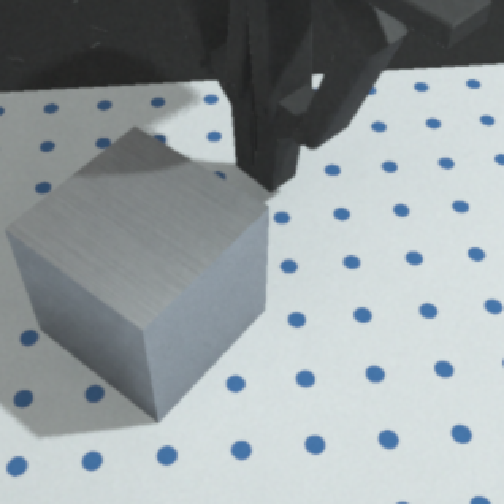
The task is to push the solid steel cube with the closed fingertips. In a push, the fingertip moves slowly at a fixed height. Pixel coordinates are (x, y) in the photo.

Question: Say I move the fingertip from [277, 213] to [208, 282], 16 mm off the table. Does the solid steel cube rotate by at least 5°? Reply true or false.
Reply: true
